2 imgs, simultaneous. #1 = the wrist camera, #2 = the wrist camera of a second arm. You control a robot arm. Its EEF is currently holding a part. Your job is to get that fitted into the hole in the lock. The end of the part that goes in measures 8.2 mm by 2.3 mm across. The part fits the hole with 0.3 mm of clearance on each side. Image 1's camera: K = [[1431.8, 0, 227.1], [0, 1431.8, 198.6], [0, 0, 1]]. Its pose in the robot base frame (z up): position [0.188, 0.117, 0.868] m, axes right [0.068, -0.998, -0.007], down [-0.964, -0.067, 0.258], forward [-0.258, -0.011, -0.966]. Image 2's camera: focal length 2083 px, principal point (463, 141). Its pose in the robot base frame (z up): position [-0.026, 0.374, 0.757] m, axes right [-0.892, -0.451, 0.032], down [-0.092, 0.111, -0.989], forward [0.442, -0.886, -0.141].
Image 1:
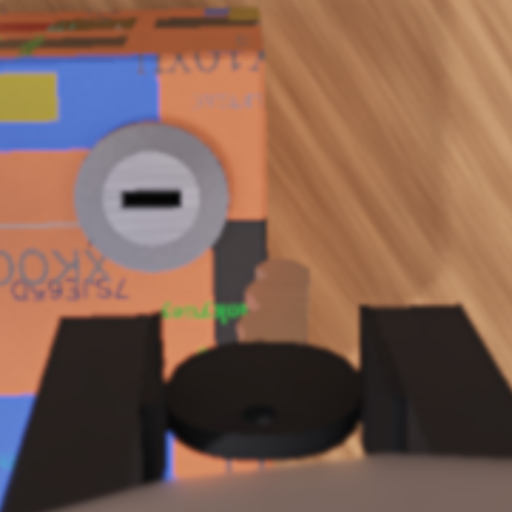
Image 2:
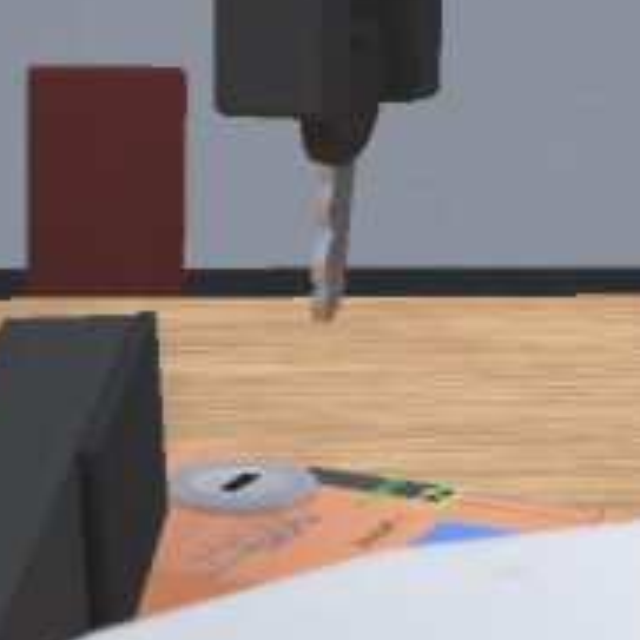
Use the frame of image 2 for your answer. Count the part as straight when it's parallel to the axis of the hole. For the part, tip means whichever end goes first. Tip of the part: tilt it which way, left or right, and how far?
4° to the right
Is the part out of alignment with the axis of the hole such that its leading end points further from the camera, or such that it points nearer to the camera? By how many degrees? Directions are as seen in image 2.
further, 7 degrees
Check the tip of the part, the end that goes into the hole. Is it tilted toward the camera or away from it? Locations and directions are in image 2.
Away from it
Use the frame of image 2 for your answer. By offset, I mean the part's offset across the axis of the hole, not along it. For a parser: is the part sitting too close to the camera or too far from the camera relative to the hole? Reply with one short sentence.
It is too far from the camera.
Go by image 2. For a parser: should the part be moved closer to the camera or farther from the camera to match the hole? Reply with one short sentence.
It should be moved closer to the camera.
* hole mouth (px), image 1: (151, 199)
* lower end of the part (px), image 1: (280, 266)
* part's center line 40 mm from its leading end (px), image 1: (260, 417)
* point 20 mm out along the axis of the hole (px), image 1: (142, 237)
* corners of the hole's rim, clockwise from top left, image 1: (120, 190), (181, 188), (181, 208), (121, 209)
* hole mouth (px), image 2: (240, 482)
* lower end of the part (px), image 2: (323, 320)
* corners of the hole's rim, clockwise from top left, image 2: (216, 489), (245, 472), (263, 475), (234, 492)
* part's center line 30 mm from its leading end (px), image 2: (340, 129)
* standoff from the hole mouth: 20.9 mm
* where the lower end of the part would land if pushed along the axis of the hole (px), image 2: (320, 453)
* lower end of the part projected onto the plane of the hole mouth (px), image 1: (276, 223)
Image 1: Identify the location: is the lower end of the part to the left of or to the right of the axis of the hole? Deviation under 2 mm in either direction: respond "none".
right
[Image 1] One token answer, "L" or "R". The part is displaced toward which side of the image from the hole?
R
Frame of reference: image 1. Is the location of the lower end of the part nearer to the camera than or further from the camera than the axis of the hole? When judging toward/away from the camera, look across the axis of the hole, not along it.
further
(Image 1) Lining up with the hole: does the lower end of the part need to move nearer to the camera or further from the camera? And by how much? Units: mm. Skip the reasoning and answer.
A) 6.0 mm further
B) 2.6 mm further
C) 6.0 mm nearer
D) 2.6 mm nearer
D
